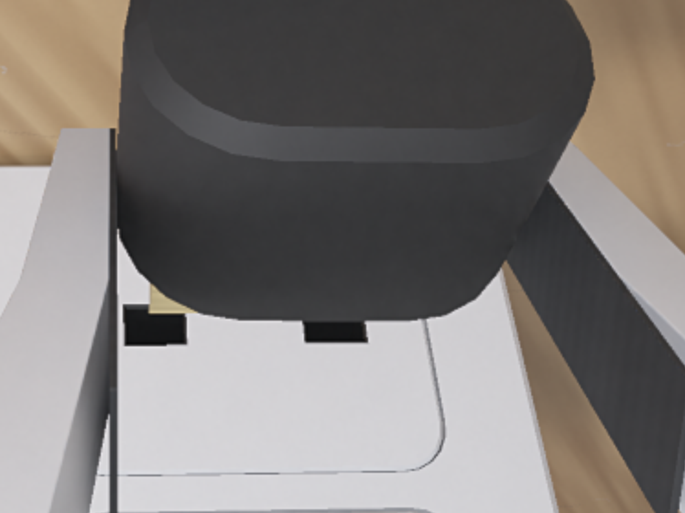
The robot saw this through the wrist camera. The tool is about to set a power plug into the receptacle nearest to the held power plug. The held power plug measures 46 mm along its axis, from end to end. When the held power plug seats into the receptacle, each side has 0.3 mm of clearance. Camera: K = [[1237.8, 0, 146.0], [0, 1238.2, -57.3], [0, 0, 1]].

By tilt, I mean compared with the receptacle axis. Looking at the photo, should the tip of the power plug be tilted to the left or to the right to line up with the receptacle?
To the right.

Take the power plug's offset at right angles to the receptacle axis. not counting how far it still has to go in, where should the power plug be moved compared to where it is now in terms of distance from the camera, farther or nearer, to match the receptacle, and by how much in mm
farther, 7.7 mm

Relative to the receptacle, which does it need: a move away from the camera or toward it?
away

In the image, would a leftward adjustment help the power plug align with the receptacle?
Yes

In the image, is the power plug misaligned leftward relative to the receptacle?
No
